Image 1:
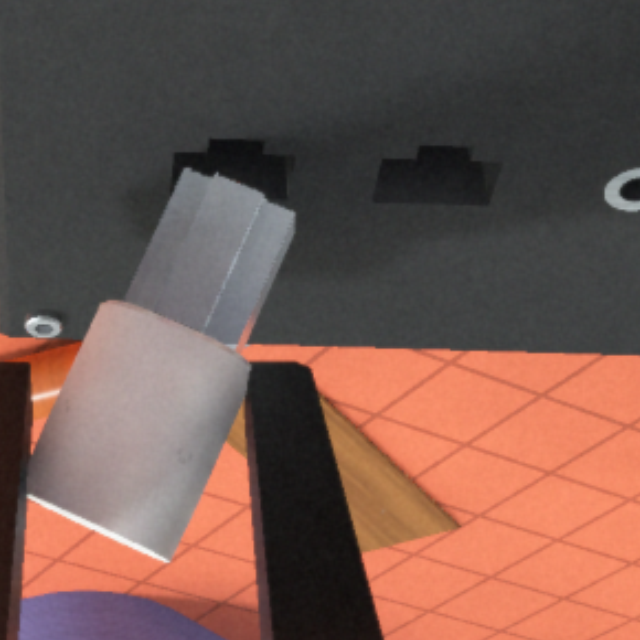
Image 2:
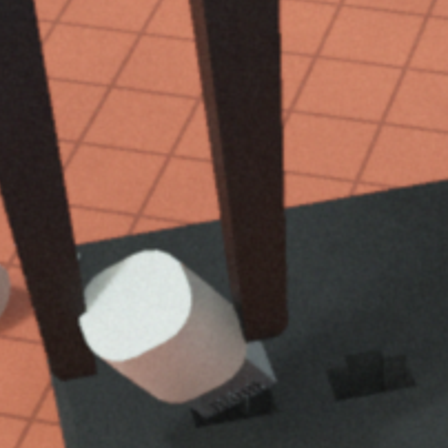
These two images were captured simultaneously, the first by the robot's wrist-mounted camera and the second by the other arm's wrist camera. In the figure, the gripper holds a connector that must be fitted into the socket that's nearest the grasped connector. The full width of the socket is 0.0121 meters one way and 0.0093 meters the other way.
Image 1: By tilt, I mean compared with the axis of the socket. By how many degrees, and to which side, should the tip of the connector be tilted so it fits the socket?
25.7° to the left

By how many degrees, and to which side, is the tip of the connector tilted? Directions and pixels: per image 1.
25.7° to the right

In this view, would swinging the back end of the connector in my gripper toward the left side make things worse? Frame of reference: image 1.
Yes

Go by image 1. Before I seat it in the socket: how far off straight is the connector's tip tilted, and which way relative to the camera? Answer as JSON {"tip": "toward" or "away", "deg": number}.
{"tip": "toward", "deg": 21.4}

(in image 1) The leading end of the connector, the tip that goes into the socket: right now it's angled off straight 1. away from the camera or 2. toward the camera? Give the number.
2

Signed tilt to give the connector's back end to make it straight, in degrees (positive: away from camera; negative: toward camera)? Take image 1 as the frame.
-21.4°

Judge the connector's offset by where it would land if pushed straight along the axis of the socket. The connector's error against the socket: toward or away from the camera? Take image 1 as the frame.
Toward

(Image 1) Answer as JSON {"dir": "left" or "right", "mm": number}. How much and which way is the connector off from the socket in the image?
{"dir": "right", "mm": 0.9}

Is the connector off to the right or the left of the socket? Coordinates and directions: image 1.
It's off to the right.

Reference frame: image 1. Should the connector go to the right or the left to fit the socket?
It should go to the left.
